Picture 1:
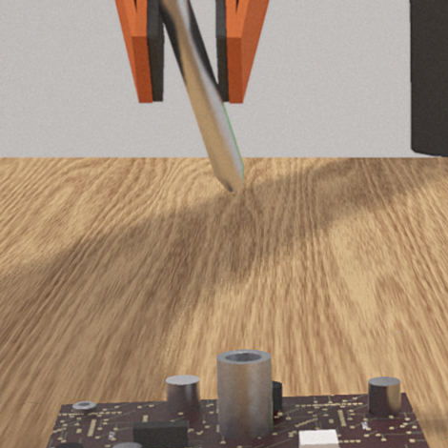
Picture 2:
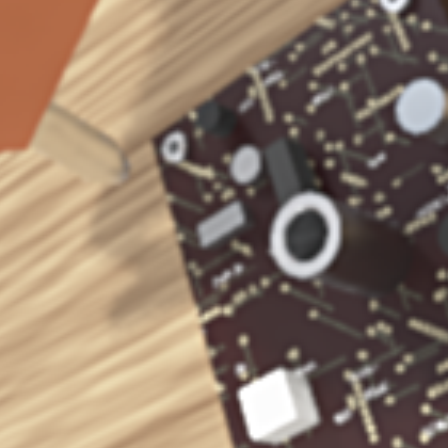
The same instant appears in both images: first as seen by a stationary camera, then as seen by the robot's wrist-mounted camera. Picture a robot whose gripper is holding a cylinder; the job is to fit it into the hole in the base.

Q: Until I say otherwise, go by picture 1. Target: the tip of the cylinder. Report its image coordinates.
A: (235, 189)
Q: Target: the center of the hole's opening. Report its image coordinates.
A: (243, 356)
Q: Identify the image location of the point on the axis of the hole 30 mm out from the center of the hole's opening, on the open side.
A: (239, 214)
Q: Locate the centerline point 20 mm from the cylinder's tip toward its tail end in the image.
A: (203, 93)
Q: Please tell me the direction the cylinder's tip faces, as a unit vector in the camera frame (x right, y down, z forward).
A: [0.26, 0.91, 0.31]
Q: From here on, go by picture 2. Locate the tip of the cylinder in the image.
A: (121, 173)
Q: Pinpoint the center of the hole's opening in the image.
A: (305, 234)
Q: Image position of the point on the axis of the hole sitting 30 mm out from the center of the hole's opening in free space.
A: (152, 186)
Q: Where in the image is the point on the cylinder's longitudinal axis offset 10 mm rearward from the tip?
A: (60, 135)
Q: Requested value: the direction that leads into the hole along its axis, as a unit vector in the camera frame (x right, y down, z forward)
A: [0.78, 0.27, 0.57]
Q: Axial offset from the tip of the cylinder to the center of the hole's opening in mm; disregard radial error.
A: 35.2 mm
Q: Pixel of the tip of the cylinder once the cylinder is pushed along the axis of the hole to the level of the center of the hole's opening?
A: (303, 231)
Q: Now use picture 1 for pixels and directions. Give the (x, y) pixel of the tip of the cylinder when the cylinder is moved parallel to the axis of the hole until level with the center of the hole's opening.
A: (240, 356)
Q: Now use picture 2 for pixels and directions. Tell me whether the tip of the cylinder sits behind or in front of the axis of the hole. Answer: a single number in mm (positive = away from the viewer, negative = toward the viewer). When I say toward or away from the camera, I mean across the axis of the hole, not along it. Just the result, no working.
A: 0.4
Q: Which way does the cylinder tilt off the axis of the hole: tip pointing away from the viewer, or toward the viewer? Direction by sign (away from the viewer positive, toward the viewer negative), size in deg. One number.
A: -10.9
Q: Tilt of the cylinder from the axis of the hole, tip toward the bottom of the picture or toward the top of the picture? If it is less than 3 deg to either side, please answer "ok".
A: down
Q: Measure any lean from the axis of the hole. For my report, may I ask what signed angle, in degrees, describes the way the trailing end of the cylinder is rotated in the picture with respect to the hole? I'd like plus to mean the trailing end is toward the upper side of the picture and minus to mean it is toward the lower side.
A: +12.2°
